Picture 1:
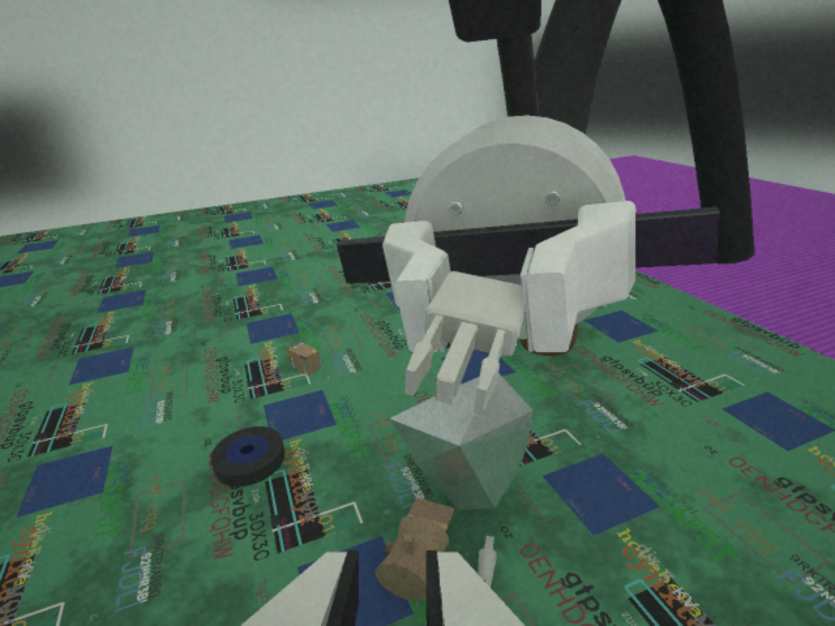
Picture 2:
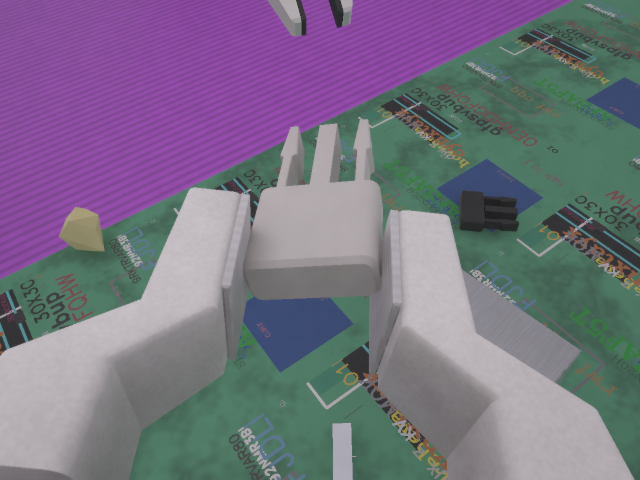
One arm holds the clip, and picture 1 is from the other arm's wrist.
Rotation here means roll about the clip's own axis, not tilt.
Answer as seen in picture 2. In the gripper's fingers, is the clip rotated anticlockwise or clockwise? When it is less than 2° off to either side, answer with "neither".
anticlockwise

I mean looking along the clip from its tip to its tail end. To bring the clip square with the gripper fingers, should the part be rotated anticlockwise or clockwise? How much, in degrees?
anticlockwise, 15.5°

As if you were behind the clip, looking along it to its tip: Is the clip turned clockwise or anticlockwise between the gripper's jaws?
anticlockwise

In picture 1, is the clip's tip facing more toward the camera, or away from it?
toward
